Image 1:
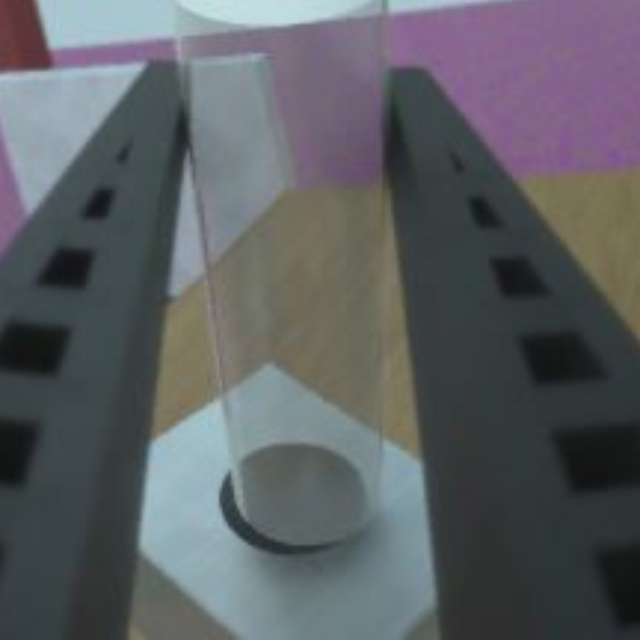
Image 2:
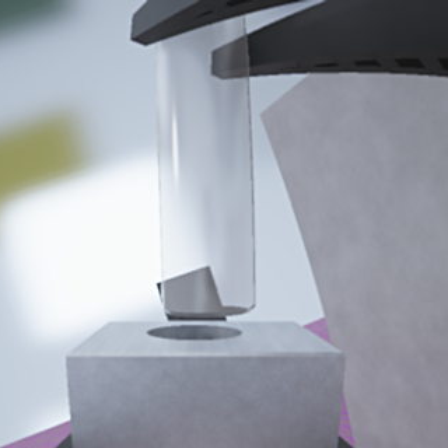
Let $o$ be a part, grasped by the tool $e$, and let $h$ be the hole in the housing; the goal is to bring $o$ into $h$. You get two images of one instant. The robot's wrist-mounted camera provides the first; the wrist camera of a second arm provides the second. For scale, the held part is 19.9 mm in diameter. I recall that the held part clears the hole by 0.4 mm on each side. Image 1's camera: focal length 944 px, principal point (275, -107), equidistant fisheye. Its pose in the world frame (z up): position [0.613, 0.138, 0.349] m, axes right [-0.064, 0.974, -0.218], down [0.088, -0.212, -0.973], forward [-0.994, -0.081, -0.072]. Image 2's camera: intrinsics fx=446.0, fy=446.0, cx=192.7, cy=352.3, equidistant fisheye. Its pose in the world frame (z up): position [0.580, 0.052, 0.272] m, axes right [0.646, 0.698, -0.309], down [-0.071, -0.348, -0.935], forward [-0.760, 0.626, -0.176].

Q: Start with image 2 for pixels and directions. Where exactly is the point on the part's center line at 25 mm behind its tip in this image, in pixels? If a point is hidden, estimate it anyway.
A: (206, 192)
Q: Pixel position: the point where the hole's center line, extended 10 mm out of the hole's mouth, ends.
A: (194, 285)
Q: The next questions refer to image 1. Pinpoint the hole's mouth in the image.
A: (293, 496)
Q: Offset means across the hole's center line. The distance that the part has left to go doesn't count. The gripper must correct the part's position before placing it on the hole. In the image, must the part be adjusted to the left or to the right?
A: To the left
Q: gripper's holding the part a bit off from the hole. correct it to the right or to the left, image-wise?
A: to the left
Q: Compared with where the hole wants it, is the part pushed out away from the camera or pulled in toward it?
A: Pulled in
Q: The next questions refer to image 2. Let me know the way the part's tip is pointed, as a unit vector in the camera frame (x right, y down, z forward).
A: [0.03, 0.97, 0.23]
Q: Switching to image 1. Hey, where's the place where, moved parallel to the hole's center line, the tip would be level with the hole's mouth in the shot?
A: (308, 508)
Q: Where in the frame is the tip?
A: (308, 491)
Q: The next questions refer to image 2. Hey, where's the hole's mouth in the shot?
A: (194, 331)
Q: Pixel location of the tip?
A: (209, 310)
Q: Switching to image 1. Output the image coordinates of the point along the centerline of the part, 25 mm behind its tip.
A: (301, 372)
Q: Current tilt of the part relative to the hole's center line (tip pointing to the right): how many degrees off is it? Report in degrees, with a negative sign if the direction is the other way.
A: +2.1
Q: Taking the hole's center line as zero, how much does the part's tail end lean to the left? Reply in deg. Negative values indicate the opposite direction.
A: +2.1
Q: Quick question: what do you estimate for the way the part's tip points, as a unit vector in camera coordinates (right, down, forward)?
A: [0.05, 0.95, 0.31]
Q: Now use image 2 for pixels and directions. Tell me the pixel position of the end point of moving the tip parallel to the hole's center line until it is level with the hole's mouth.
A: (209, 331)
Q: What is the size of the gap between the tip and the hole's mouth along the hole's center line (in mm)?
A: 4.5 mm
